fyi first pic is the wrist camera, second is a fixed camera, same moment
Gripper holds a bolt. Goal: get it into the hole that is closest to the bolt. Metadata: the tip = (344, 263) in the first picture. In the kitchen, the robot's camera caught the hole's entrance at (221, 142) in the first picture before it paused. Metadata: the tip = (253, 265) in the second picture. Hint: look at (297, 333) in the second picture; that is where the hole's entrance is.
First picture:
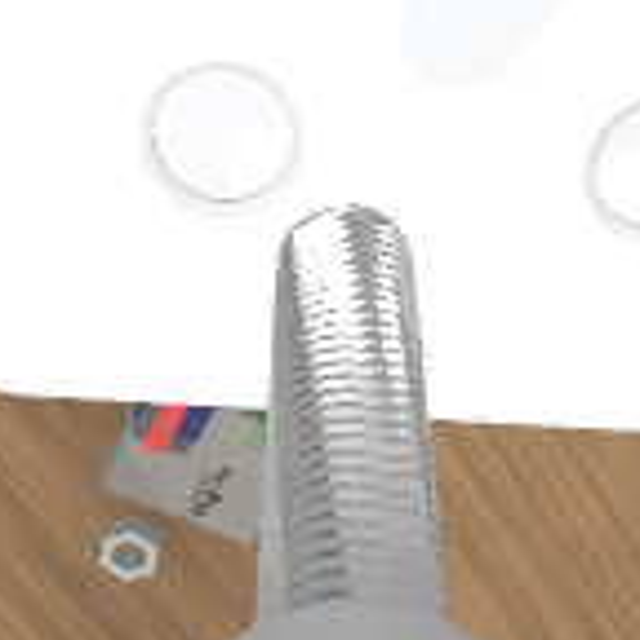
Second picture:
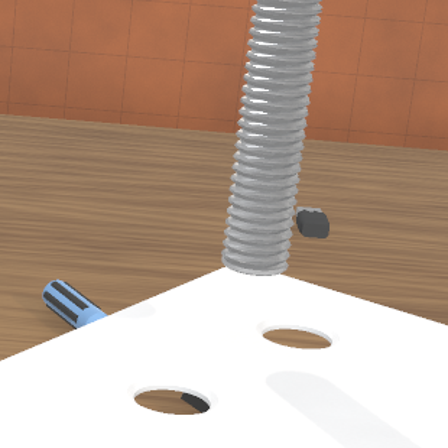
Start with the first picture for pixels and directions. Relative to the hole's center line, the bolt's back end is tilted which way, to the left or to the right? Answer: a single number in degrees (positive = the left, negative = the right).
0
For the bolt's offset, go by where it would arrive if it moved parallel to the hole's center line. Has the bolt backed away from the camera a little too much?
Yes
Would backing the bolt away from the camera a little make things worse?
Yes
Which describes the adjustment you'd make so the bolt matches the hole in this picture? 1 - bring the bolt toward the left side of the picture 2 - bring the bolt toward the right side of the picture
1
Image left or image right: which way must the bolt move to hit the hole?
Image left
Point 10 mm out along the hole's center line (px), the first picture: (218, 167)
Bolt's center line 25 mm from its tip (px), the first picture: (346, 346)
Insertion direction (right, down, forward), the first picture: [0.00, -0.59, 0.81]
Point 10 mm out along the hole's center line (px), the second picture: (301, 302)
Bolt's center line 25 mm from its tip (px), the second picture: (264, 184)
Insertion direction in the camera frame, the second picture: [-0.07, 0.94, 0.34]
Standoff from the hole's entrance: 24 mm
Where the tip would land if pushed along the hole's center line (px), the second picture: (244, 342)
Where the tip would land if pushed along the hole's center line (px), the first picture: (343, 194)
